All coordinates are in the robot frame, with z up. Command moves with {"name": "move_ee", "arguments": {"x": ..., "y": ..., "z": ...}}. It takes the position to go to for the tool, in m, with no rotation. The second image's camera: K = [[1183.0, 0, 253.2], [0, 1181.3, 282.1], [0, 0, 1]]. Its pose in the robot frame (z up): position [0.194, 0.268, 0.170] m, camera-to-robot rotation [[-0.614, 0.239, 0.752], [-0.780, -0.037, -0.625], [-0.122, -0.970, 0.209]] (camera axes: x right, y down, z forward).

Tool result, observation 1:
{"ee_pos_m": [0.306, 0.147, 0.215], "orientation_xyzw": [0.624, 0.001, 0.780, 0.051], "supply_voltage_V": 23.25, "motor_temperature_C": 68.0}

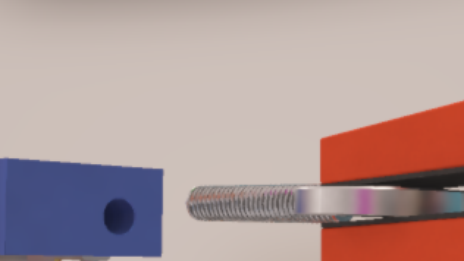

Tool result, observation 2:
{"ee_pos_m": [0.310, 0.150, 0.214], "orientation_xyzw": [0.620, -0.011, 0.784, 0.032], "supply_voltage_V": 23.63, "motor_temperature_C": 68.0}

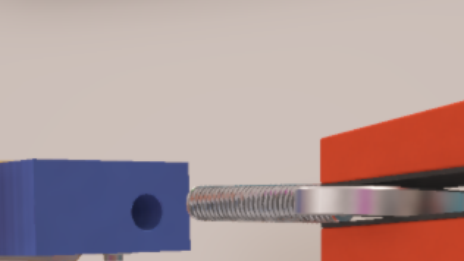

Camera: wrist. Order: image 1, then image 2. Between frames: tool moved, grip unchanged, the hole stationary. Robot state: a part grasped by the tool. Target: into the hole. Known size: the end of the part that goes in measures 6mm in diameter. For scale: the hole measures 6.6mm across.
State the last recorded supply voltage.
23.63 V
